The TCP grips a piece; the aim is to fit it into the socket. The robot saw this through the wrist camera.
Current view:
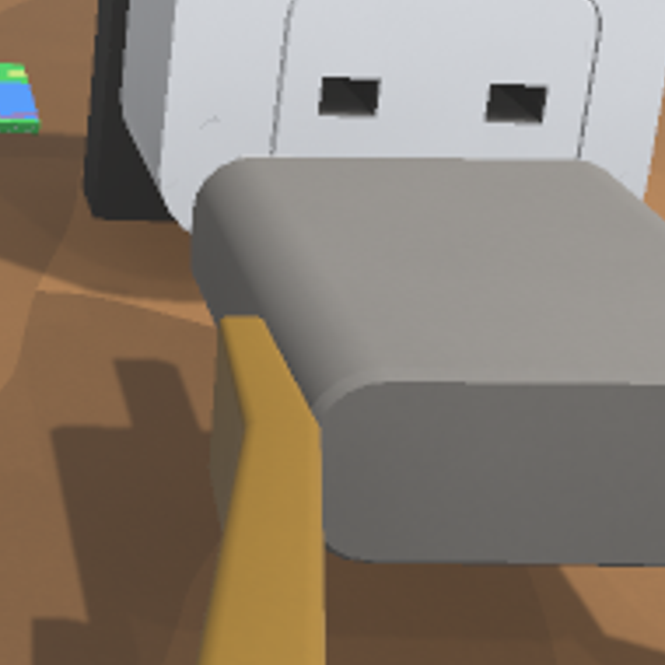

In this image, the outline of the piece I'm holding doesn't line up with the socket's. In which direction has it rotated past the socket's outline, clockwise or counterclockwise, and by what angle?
Counterclockwise, 2°.

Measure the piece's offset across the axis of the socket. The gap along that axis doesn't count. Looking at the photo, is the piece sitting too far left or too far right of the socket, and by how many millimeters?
Too far left, 16.6 mm

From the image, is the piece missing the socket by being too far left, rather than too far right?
Yes

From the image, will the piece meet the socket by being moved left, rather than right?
No

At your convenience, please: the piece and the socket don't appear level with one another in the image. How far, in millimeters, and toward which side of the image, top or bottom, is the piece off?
Toward the bottom, 1.2 mm
